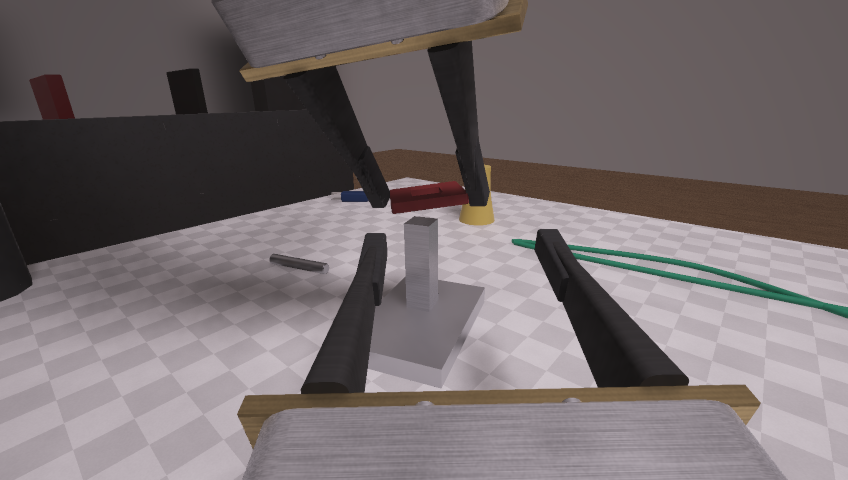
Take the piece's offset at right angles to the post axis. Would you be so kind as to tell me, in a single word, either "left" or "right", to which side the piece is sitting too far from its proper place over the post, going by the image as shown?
right
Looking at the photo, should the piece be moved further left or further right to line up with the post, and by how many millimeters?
Further left, 3.6 mm
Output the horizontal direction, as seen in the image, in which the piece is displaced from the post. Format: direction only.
right
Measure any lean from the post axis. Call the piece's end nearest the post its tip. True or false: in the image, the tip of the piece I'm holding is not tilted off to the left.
True
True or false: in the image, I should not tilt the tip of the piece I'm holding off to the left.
False
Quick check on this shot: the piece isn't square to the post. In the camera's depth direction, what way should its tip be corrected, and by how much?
Away from the camera, 2°
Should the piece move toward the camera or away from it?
away
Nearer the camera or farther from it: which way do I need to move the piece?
Farther from it.
